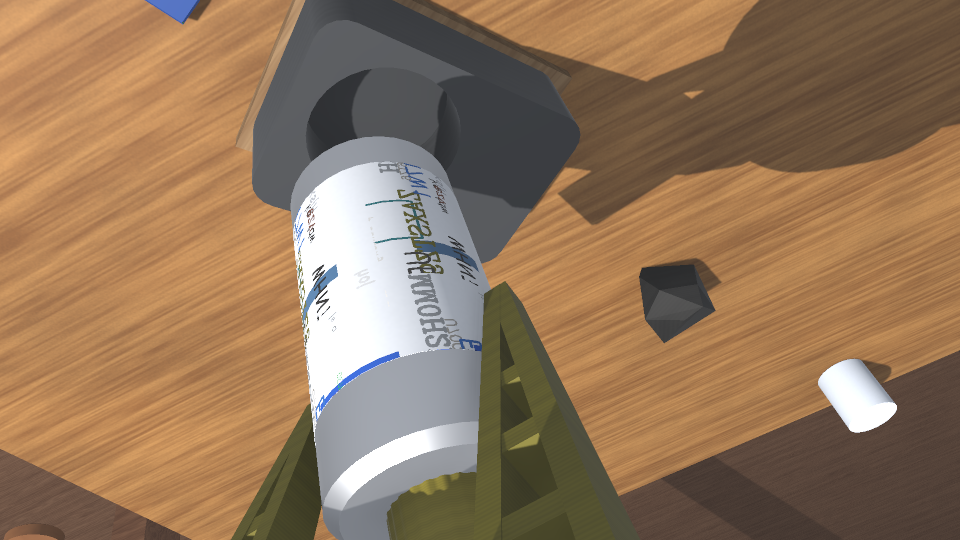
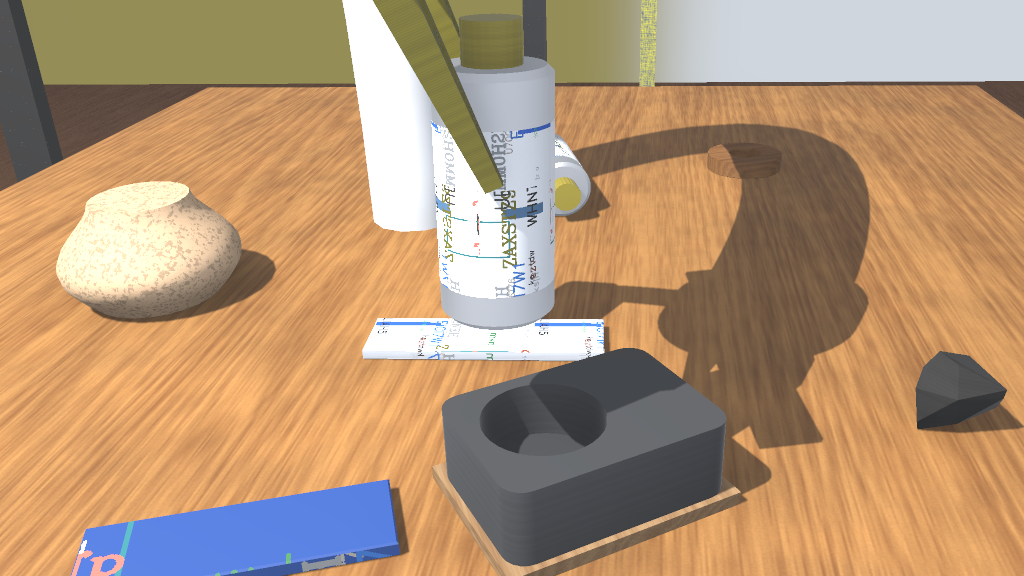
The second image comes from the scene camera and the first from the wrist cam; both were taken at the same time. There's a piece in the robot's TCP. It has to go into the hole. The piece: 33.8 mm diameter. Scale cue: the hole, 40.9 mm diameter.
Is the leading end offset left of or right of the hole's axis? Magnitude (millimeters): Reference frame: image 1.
5.9 mm left
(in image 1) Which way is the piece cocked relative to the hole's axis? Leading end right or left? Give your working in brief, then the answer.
Leading end at [371, 199]
50 mm back along its center line: [416, 383]
If it were straight, that would be at [404, 385]
The difference has a component of 11.5 px right
At about 6.19 px/mm, that's 11.5 / 6.19 = 1.9 mm
Its tail end leans asin(1.9 / 50) = 2° that way, so its leading end points left
=> Left
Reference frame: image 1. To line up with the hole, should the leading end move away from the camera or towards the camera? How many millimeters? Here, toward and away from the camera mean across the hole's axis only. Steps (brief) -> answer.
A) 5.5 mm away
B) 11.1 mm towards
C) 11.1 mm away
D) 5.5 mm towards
Image 1: leading end at [371, 199], hole at [385, 139]
Image 2: leading end at [498, 307], hole at [543, 417]
Let g be the gap along the axis, d the offset away from image 1's camera, and s the offset to the right in image 1
s ≈ -5.9 mm
In image 1 it looks 11.9 mm out along the axis: 0.54 g + 0.84 d + 0.02 s = 11.9
In image 2 it looks 32.9 mm out along the axis: 0.83 g - 0.27 d + 0.49 s = 32.9
Solving: g = 39.5 mm, d = -11.1 mm
=> C
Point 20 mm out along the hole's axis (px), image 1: [395, 183]
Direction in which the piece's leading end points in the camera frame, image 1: [-0.25, -0.67, 0.70]
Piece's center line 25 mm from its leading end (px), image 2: [496, 229]
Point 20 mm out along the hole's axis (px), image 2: [541, 363]
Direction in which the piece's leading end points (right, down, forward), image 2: [0.01, 0.92, 0.40]
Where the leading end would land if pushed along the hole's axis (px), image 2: [503, 418]
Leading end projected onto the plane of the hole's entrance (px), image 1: [355, 105]
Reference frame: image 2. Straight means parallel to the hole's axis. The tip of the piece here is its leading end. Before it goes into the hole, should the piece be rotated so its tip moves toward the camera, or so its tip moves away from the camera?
It should be rotated so its tip moves away from the camera.
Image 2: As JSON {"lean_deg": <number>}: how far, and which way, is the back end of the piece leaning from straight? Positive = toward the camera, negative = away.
{"lean_deg": -2}
